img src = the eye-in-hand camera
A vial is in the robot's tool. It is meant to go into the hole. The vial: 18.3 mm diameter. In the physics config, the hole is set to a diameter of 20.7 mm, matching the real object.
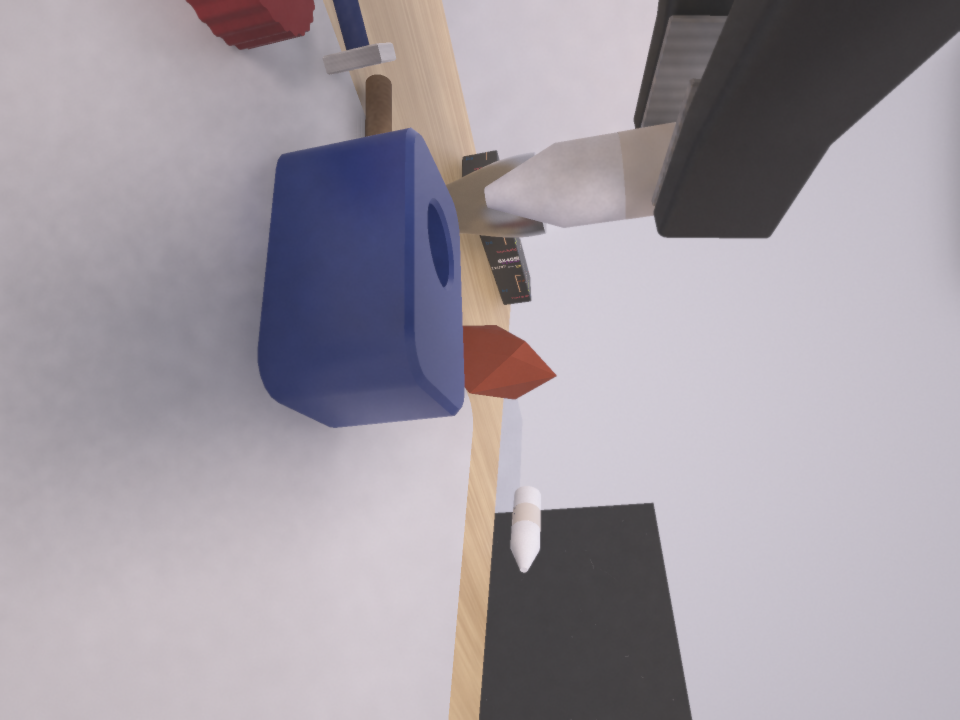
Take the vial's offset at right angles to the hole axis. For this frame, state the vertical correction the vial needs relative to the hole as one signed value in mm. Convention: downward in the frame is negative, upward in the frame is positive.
-9 mm
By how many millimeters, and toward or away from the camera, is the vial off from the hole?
8 mm toward the camera.
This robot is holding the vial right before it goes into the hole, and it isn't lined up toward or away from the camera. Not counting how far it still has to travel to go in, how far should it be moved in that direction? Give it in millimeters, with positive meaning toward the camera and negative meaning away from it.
-8 mm
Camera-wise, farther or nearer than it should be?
Nearer
